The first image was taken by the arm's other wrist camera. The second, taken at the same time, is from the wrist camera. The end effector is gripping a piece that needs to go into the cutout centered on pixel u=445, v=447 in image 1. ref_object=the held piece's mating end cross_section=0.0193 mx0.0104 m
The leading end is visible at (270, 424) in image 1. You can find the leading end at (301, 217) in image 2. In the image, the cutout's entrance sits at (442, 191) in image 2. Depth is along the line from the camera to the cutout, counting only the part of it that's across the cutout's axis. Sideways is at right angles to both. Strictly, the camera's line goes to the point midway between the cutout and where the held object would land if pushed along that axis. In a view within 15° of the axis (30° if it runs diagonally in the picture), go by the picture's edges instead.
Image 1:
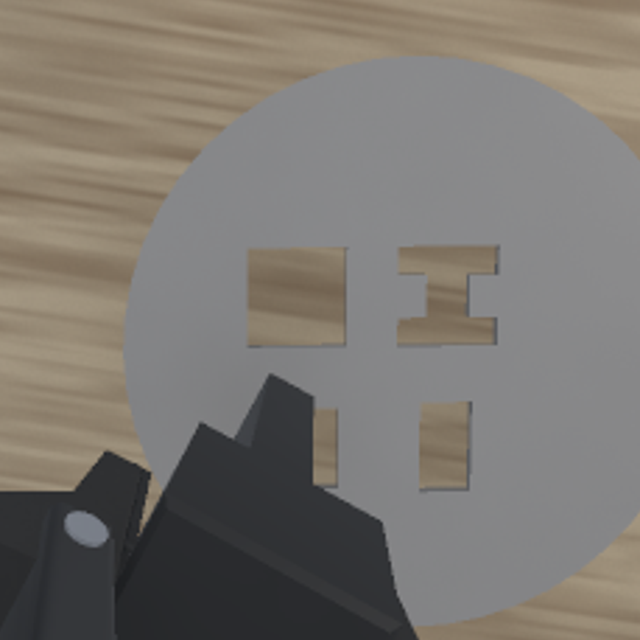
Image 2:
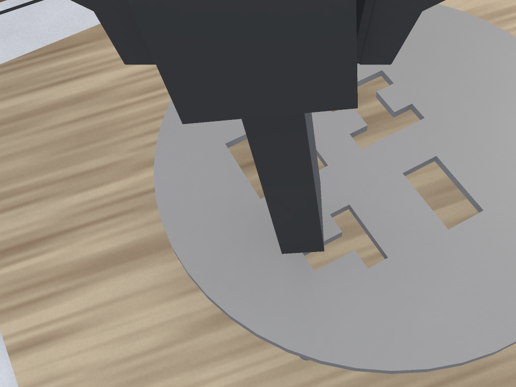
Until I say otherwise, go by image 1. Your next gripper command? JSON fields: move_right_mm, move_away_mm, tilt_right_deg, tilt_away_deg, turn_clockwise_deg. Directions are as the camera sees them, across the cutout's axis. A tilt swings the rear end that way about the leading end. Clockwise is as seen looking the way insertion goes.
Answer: {"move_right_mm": 31.4, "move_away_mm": 24.4, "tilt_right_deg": 5, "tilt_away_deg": 3, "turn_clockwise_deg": -28}
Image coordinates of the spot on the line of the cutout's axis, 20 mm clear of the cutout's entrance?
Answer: (471, 479)
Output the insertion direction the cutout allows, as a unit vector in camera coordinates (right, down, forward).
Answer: [0.00, -0.11, 0.99]
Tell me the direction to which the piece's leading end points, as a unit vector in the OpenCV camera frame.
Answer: [0.10, -0.11, 0.99]
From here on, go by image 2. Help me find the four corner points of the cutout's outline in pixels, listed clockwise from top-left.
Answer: (402, 173), (436, 155), (483, 210), (448, 229)
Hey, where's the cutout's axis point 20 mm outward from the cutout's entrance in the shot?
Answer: (458, 148)
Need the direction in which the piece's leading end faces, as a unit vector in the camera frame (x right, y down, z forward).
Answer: [0.15, 0.48, 0.87]
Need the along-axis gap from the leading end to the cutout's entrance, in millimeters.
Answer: 8
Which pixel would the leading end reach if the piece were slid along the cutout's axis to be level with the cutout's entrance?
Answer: (301, 232)
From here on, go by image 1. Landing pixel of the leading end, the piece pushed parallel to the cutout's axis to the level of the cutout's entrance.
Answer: (268, 412)
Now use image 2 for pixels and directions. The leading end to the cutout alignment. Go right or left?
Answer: Right
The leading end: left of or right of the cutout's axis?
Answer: Left
